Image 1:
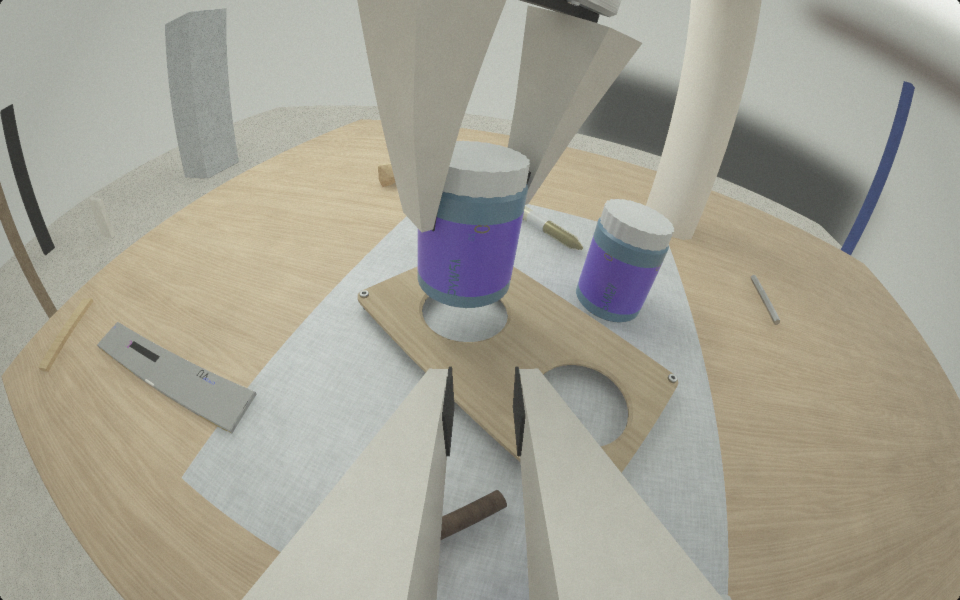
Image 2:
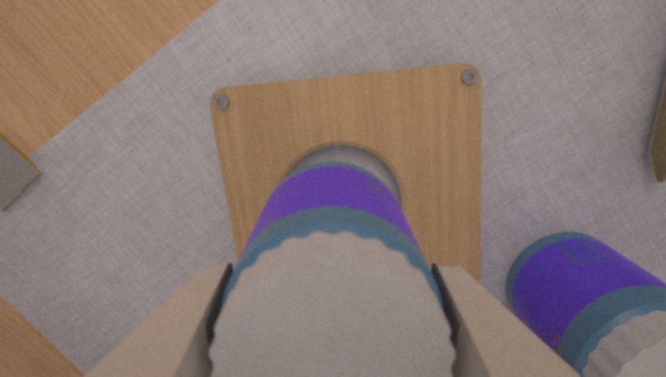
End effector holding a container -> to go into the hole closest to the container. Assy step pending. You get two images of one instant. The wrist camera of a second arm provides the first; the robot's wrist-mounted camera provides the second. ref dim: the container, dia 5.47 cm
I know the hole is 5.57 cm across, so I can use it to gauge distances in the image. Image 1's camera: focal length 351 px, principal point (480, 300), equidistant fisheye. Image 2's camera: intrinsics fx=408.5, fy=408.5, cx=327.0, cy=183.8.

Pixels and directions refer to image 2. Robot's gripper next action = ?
Move the container 3.8 mm to the right. Then slide it straight in.
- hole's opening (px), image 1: (465, 308)
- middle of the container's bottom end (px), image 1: (463, 279)
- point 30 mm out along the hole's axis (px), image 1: (469, 270)
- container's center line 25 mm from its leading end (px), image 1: (467, 243)
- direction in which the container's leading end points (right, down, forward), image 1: [-0.10, 0.76, 0.64]
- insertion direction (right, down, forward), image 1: [-0.10, 0.76, 0.64]
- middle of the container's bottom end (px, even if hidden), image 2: (331, 228)
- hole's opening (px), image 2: (340, 206)
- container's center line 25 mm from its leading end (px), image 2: (331, 257)
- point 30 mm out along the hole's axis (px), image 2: (341, 233)
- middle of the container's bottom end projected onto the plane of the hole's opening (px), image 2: (331, 207)
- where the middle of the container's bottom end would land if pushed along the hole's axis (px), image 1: (460, 311)
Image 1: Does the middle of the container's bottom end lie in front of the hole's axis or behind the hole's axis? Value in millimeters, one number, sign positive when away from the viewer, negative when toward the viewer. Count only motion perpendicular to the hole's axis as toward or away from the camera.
-2.6
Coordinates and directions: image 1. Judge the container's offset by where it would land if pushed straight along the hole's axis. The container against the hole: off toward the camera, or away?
toward the camera
